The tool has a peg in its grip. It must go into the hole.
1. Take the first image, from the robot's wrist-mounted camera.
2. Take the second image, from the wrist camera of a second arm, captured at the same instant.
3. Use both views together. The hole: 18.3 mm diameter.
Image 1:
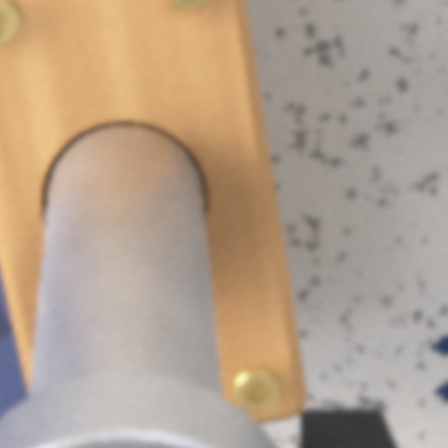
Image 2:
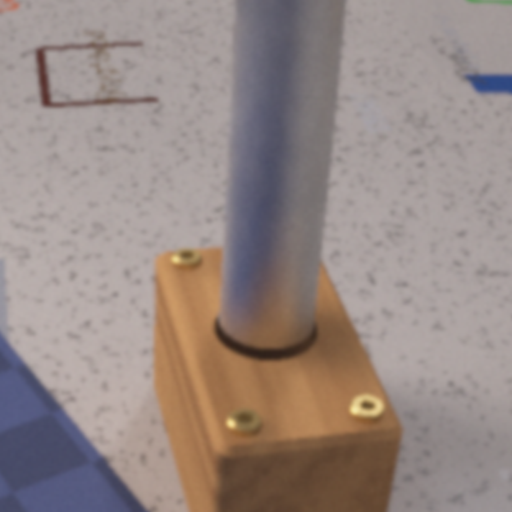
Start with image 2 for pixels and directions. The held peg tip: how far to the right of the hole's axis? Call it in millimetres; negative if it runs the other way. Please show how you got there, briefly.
Tip at [266, 319], hole at [265, 328]
Gap along the axis ≈ 1.4 mm
Pushed straight in, it lands at [266, 325]
Its miss has a component of 0.0 px to the right
Scale that way ≈ 5.72 px/mm
Offset = 0.0 / 5.72 = 0.0 mm
Answer: 0.0

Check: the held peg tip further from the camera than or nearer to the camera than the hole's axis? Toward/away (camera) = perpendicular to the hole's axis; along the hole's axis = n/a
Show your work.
Image 2: tip at [266, 319], hole at [265, 328]
Image 1: tip at [125, 199], hole at [124, 201]
Let g be the gap along the axis, d the offset away from image 2's camera, and s the offset to the right in image 2
s ≈ 0.0 mm
In image 2 it looks 1.6 mm out along the axis: 0.8 g + 0.6 d = 1.6
In image 1 it looks -0.3 mm out along the axis: 0.35 g - 0.93 d + 0.1 s = -0.3
Solving: g = 1.4 mm, d = 0.8 mm
Answer: Further

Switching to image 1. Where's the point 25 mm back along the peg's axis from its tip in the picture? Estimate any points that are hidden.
[125, 288]

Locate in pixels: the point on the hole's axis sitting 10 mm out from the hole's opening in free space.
[124, 234]

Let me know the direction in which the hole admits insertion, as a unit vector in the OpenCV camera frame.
[0.00, -0.43, 0.90]

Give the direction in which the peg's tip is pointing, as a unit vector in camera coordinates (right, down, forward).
[0.00, -0.43, 0.90]

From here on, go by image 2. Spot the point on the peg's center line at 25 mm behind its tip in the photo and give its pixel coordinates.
[276, 197]

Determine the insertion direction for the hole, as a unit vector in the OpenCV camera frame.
[0.00, 0.71, 0.71]

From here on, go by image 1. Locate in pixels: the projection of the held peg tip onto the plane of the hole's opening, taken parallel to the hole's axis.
[125, 194]
